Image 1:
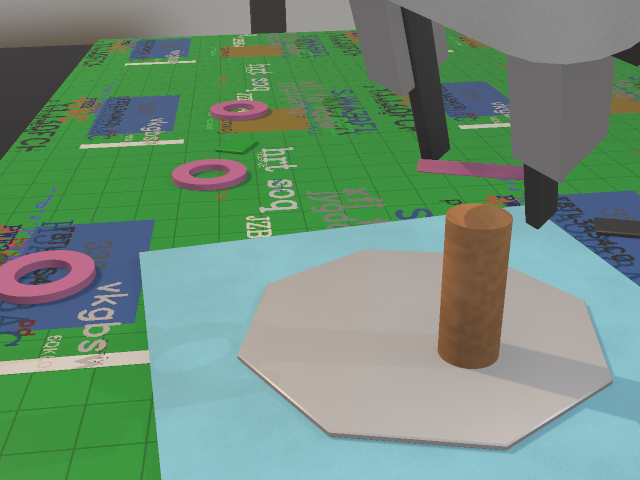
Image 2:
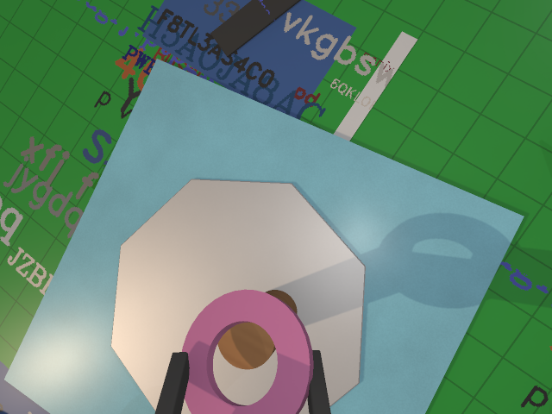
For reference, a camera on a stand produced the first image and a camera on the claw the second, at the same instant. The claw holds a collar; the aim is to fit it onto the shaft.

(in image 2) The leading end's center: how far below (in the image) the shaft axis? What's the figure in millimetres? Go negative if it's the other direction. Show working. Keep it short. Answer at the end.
Leading end at (246, 362), shaft at (245, 338)
Gap along the axis ≈ 16.3 mm
Pushed straight on, it lands at (258, 348)
Its miss has a component of 9.6 px down in the image
Scale that way ≈ 2.76 px/mm
Offset = 9.6 / 2.76 = 3.5 mm
=> +3.5
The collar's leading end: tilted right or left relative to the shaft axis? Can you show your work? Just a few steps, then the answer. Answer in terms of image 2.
Leading end at (246, 362)
10 mm back along its center line: (232, 361)
If it were straight, that would be at (237, 372)
The difference has a component of 5.8 px left
At about 3.13 px/mm, that's 5.8 / 3.13 = 1.9 mm
Its rear end leans asin(1.9 / 10) = 11° that way, so its leading end points right
=> right
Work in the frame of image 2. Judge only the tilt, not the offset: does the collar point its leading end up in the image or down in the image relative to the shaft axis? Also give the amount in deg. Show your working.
Leading end at (246, 362)
10 mm back along its center line: (232, 361)
If it were straight, that would be at (237, 372)
The difference has a component of 9.4 px up in the image
At about 3.36 px/mm, that's 9.4 / 3.36 = 2.8 mm
Its rear end leans asin(2.8 / 10) = 16° that way, so its leading end points down in the image
=> down, 16°
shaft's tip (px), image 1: (479, 216)
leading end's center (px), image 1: (488, 177)
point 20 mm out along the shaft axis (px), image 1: (483, 160)
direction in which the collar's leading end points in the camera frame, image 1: [-0.07, 0.99, 0.12]
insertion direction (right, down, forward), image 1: [0.02, 0.90, 0.43]
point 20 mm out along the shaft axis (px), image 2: (228, 353)
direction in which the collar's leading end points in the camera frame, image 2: [0.38, 0.35, 0.85]
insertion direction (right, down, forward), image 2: [0.22, 0.08, 0.97]
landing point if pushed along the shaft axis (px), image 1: (484, 223)
